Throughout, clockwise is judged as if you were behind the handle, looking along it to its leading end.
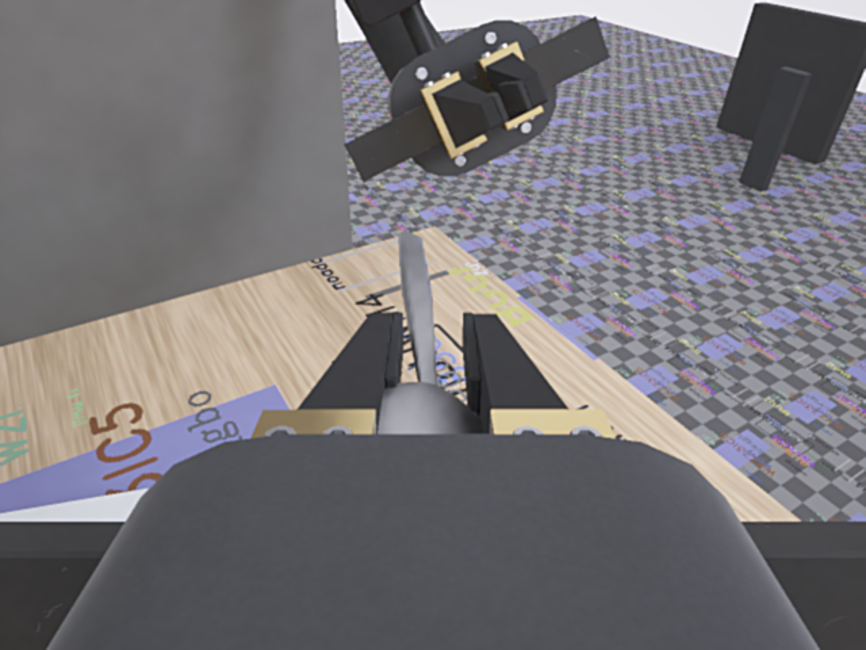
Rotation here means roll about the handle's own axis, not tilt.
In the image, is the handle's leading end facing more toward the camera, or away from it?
Away

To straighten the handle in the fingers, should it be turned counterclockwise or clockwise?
Counterclockwise
